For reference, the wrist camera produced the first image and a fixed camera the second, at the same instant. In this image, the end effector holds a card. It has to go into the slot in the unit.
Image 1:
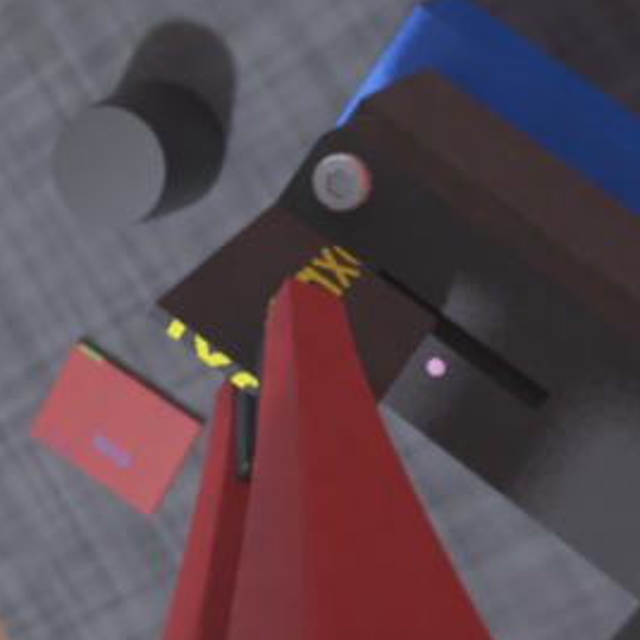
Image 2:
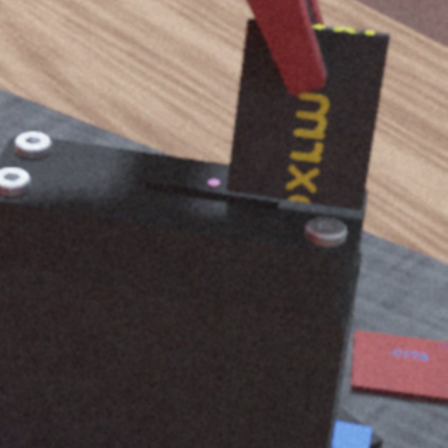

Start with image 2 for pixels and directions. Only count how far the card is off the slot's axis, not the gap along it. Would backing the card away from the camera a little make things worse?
No

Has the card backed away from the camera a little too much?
No

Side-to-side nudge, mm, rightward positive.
-15.0 mm

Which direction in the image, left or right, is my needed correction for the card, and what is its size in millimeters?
Left, 15.0 mm

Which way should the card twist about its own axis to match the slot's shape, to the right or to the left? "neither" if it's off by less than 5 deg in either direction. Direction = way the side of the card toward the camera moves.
neither

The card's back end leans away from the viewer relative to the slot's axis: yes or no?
Yes

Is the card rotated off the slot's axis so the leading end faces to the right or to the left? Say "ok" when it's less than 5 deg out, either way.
ok

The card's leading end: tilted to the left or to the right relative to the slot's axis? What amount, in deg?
Left, 1 deg
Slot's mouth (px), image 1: (457, 338)
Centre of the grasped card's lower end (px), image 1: (351, 266)
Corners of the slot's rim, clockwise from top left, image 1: (379, 265), (551, 394), (536, 413), (365, 285)
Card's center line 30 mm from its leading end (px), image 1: (252, 372)
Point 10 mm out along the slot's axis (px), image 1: (441, 363)
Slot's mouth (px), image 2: (209, 195)
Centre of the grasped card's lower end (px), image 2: (293, 199)
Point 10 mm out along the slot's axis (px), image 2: (213, 148)
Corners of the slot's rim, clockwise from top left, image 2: (144, 181), (279, 202), (276, 210), (140, 189)
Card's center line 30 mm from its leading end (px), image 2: (316, 37)
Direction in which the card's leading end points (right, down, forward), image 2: [-0.03, 0.91, 0.41]
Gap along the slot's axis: 2.0 mm
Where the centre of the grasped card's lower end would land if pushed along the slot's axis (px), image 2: (292, 208)
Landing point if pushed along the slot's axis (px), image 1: (355, 262)

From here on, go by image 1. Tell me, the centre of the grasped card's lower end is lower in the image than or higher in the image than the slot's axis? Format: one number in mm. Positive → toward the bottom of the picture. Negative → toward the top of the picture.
-8.4

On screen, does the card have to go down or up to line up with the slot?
Down
